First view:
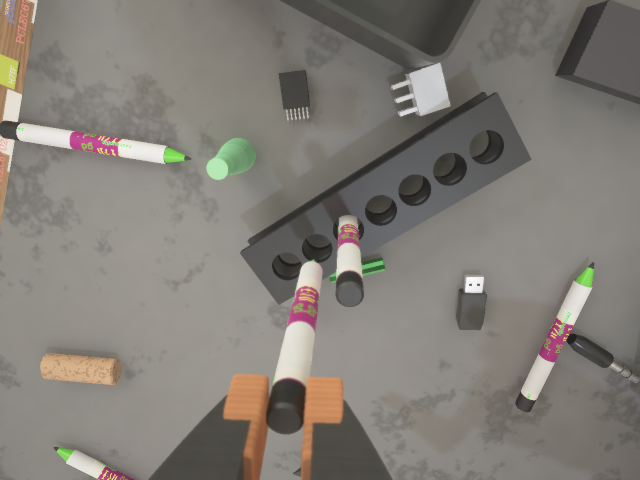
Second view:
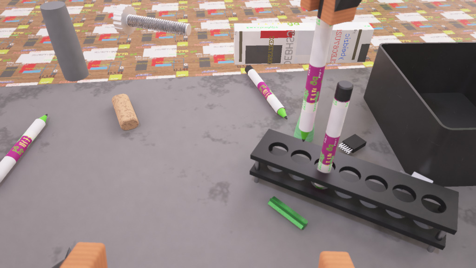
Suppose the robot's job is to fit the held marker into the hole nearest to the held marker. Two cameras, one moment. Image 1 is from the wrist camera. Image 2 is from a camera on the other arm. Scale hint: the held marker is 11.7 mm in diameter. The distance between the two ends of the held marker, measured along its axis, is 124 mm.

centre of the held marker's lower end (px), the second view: (303, 141)
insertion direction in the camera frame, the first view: [0.06, -0.32, 0.94]
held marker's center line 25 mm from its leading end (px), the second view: (307, 119)
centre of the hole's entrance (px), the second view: (301, 156)
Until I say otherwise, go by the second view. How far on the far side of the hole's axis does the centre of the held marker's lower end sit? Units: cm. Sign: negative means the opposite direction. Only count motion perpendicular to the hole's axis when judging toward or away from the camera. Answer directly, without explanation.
+0.06
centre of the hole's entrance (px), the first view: (317, 248)
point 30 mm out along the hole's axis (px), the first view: (313, 268)
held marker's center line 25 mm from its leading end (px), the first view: (310, 278)
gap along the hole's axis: 1.83 cm
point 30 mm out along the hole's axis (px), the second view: (305, 131)
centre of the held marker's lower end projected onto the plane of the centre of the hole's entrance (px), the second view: (300, 156)
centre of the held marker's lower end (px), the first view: (313, 260)
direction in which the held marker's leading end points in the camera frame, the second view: [-0.01, 0.75, 0.66]
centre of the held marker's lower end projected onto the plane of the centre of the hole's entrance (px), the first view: (315, 248)
